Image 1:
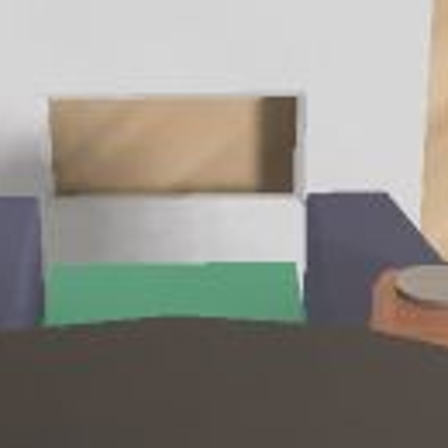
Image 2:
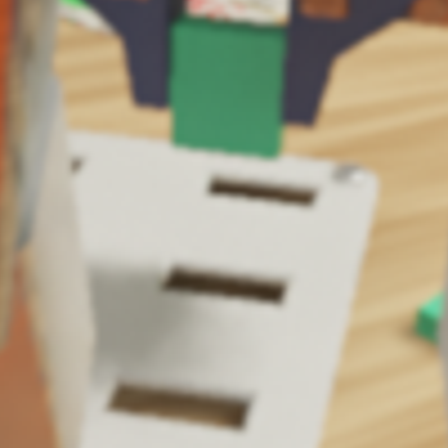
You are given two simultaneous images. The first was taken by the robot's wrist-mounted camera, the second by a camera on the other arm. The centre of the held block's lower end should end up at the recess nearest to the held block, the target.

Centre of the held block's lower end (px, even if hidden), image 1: (174, 292)
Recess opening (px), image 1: (173, 152)
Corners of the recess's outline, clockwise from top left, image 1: (47, 103), (298, 99), (296, 200), (52, 203)
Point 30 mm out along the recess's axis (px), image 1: (176, 305)
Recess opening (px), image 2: (224, 281)
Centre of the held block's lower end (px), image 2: (227, 150)
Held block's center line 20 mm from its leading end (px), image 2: (232, 28)
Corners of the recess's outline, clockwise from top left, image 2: (169, 260), (290, 276), (281, 304), (156, 287)
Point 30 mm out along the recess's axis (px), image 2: (231, 113)
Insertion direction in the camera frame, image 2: [-0.05, 0.81, 0.58]
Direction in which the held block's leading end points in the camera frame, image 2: [-0.05, 0.81, 0.58]
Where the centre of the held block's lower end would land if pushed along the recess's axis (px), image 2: (221, 286)
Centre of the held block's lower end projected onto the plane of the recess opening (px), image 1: (172, 170)
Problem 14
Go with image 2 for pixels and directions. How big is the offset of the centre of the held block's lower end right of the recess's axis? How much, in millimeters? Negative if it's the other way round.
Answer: -0.4
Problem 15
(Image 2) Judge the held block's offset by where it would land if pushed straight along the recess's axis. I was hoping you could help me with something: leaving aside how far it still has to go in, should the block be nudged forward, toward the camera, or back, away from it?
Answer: back
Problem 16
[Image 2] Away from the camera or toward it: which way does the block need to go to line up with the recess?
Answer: away
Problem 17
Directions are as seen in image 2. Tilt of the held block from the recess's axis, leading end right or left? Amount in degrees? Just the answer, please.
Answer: 0 degrees
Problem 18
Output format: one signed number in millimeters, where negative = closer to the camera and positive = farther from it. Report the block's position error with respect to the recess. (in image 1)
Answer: 1.6
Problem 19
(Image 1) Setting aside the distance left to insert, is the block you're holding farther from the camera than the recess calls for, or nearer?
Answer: Farther
